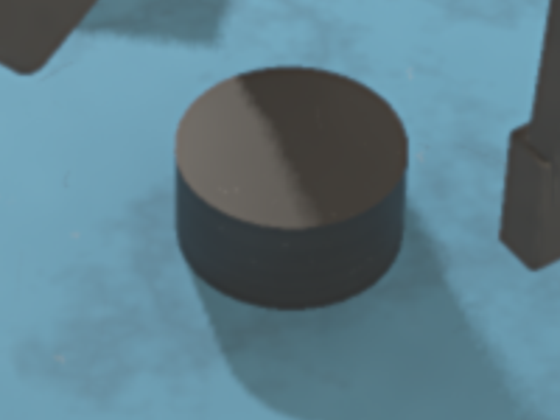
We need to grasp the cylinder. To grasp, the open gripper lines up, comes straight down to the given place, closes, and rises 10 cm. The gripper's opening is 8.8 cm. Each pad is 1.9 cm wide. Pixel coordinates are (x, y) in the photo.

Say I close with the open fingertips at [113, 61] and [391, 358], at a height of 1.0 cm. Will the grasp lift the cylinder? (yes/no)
yes
